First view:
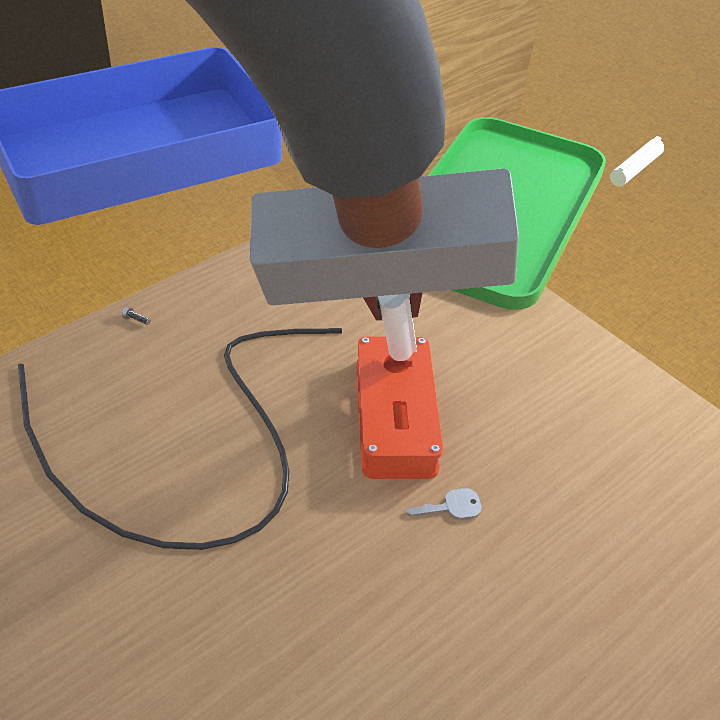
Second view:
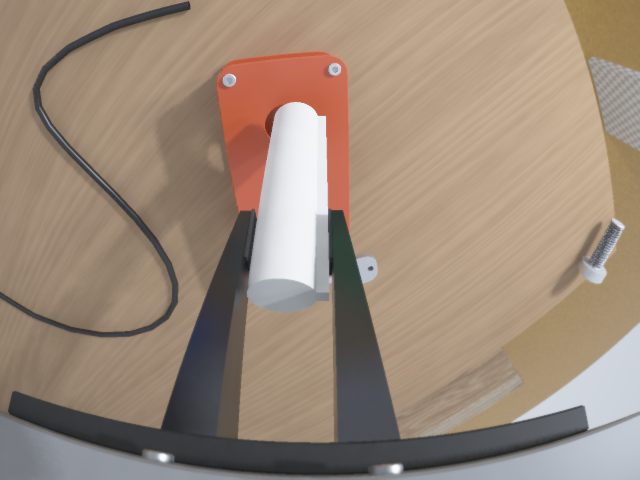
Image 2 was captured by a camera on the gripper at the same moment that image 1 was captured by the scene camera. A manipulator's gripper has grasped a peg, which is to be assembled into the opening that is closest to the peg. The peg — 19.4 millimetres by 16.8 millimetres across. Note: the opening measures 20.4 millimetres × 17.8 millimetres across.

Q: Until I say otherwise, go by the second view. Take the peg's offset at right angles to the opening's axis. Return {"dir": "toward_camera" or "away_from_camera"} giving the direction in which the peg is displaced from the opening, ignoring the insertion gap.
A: {"dir": "toward_camera"}

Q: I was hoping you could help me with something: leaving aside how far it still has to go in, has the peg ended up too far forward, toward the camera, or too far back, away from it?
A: forward

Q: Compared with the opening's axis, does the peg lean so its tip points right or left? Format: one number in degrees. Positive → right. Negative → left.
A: 14

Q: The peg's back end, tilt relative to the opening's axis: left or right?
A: left

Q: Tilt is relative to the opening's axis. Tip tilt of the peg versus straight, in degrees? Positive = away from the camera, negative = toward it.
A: -13°

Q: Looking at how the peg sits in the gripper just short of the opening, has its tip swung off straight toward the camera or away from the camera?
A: Its tip has swung 13° toward the camera.
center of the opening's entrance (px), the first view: [395, 363]
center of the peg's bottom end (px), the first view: [400, 350]
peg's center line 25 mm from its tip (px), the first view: [397, 333]
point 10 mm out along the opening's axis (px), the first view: [396, 353]
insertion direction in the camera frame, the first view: [-0.05, 0.69, 0.72]
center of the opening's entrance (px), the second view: [286, 125]
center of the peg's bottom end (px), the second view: [296, 121]
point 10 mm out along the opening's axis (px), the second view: [289, 133]
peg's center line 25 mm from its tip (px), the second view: [292, 162]
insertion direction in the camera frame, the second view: [-0.18, -0.57, 0.80]
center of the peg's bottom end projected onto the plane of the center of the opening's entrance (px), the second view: [293, 115]
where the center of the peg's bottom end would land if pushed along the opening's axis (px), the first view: [399, 359]
